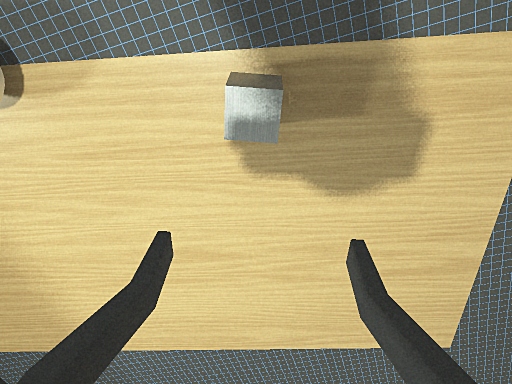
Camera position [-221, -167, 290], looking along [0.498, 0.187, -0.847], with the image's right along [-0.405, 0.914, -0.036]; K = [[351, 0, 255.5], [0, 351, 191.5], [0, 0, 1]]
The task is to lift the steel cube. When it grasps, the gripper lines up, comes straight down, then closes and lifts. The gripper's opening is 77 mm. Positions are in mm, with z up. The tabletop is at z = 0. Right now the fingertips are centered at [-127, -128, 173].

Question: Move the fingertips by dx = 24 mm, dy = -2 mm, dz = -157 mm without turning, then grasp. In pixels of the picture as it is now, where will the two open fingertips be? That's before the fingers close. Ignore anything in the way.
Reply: [206, 141] and [296, 145]

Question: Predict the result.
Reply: The fingers miss it, and close on air.

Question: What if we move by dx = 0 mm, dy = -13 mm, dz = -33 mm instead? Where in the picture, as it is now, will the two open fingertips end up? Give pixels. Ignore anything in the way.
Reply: [162, 193] and [313, 199]

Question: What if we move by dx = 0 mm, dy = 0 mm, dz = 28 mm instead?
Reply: [154, 294] and [362, 303]

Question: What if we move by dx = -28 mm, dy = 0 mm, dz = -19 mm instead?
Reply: [200, 173] and [373, 180]

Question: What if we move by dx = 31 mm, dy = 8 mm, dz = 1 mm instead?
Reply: [169, 296] and [328, 303]
